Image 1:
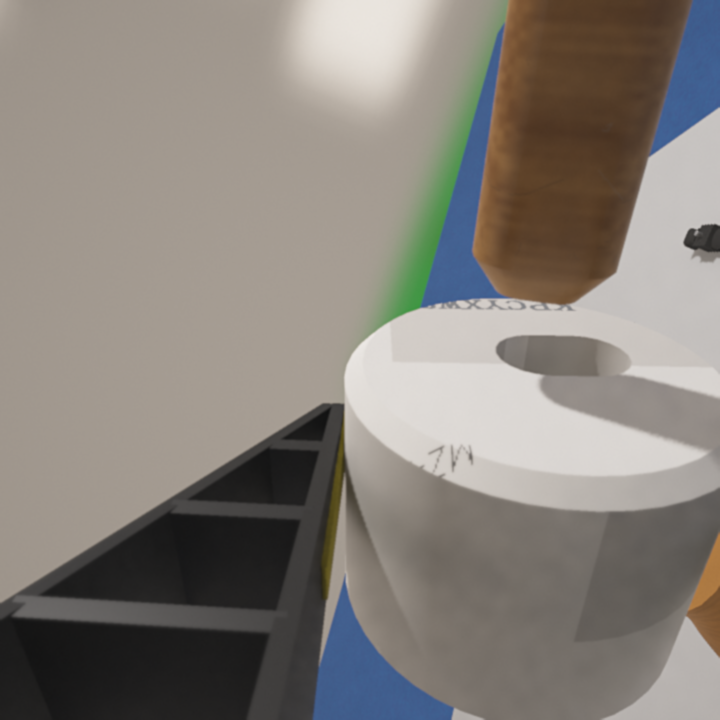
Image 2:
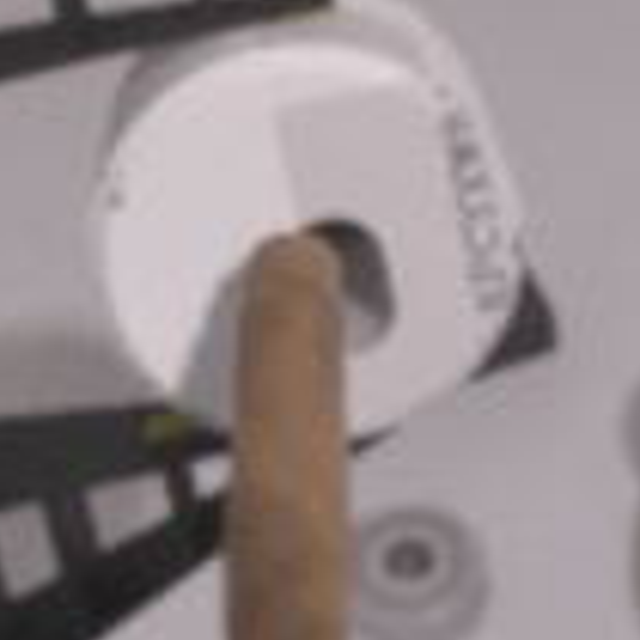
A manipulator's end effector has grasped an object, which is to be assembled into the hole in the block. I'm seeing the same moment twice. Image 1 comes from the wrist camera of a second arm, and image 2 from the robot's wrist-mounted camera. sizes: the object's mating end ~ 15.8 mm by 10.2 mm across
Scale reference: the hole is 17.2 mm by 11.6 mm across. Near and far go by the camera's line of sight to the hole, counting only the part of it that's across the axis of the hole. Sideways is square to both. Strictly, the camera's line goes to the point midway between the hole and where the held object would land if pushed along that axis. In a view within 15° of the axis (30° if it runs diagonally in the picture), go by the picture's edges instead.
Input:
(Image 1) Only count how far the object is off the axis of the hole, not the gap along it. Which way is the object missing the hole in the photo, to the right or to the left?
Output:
It's missing it to the left.

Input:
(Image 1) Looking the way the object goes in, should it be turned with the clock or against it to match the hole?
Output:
Against it

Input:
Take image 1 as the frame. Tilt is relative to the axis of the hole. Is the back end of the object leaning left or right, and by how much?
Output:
Right, 2°

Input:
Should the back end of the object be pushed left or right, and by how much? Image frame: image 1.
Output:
Left, 2°

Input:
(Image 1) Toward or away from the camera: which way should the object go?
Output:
Away from the camera

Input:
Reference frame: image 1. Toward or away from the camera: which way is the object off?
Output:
Toward the camera

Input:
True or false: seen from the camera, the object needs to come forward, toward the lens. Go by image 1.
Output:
False
